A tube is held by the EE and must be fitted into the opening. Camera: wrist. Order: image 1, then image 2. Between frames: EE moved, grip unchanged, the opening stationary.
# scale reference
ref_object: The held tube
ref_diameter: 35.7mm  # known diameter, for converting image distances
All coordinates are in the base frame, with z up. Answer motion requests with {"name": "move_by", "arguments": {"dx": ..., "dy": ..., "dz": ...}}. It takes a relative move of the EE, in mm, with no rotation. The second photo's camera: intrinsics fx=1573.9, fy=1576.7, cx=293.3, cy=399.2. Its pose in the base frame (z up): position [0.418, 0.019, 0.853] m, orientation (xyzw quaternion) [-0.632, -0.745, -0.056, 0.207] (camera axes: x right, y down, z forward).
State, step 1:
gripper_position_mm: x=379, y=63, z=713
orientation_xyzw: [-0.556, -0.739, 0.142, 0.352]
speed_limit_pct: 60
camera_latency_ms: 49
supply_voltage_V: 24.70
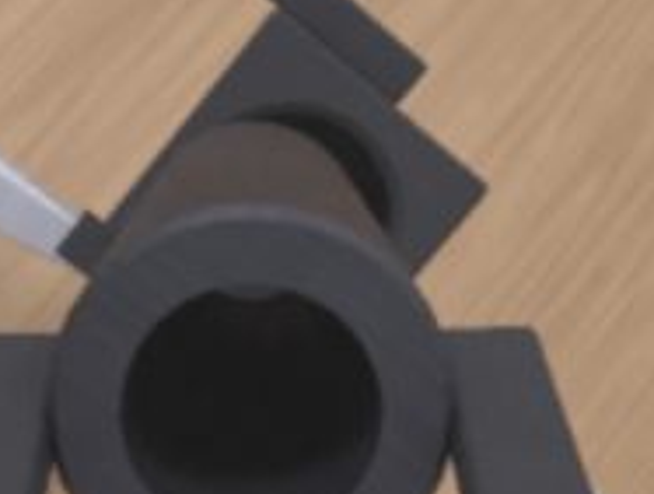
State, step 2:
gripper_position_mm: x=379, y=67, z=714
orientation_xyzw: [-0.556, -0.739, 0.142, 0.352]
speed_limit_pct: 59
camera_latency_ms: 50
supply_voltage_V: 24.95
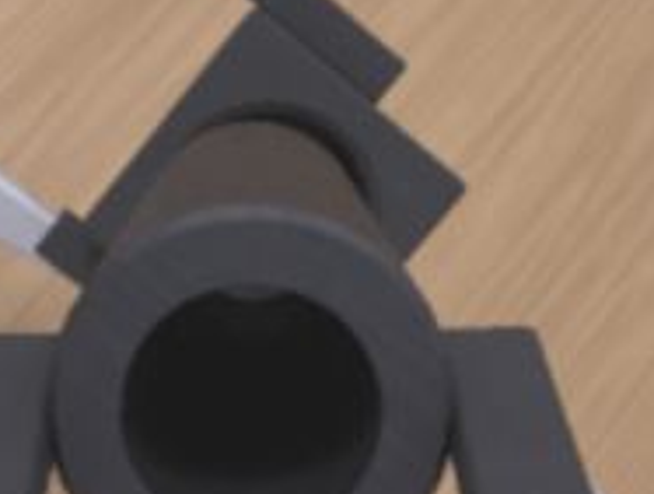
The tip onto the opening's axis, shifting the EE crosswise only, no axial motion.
{"name": "move_by", "arguments": {"dx": 0, "dy": 3, "dz": 1}}
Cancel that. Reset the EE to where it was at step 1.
{"name": "move_by", "arguments": {"dx": 0, "dy": -4, "dz": -1}}
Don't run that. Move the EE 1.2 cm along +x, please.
{"name": "move_by", "arguments": {"dx": 12, "dy": 0, "dz": 0}}
